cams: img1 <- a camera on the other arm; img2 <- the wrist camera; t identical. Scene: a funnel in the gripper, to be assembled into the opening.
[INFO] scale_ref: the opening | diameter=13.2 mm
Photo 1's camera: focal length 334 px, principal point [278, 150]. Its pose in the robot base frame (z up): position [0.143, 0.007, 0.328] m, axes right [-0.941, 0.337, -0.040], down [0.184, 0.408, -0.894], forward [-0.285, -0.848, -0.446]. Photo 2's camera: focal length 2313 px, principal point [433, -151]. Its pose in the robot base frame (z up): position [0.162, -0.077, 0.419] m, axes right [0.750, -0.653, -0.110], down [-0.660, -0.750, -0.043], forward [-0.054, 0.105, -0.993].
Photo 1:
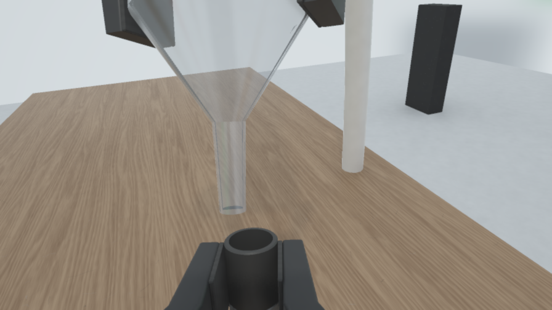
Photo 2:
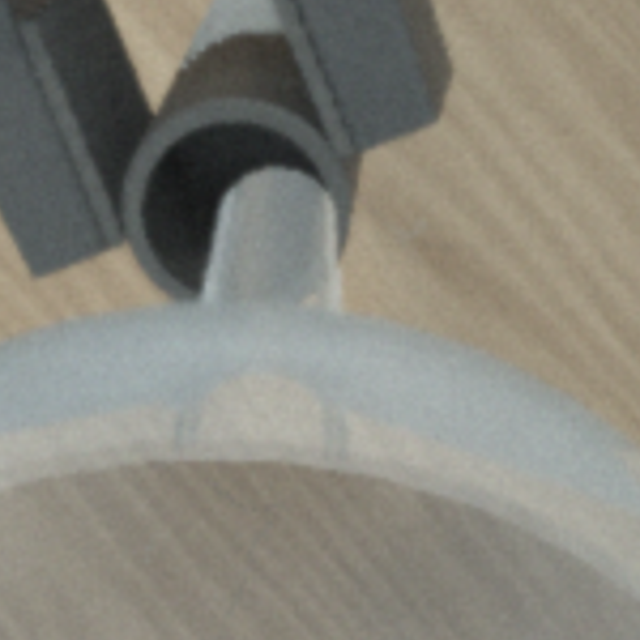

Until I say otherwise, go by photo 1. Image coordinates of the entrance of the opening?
[250, 239]

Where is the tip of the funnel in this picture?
[233, 211]

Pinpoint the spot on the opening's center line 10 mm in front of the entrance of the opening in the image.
[248, 208]

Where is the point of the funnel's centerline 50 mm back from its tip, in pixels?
[224, 34]

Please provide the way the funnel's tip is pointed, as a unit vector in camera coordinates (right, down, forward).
[0.04, 1.00, 0.09]

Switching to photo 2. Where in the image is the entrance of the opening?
[235, 212]

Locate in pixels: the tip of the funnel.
[277, 221]

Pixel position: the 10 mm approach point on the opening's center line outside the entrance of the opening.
[219, 261]

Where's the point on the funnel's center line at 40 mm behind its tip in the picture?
[249, 595]

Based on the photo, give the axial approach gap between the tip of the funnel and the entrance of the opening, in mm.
9.7 mm

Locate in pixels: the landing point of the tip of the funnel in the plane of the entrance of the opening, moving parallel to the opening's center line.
[290, 175]

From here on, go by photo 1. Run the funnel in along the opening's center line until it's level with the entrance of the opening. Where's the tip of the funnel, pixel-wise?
[235, 241]

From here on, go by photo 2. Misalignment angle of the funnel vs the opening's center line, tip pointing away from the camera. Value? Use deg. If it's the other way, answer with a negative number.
-6.7

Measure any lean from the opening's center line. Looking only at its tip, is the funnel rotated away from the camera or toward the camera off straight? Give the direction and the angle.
Toward the camera, 6.7°

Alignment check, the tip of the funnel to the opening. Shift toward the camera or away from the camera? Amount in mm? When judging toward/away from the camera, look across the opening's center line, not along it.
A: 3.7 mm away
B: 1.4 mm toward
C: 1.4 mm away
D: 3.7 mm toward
A

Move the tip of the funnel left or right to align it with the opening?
Left

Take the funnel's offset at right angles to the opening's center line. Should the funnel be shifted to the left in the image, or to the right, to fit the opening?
It should be shifted to the left.

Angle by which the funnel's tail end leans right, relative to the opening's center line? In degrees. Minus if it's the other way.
5.2

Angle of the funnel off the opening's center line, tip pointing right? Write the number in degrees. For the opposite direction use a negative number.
-5.2
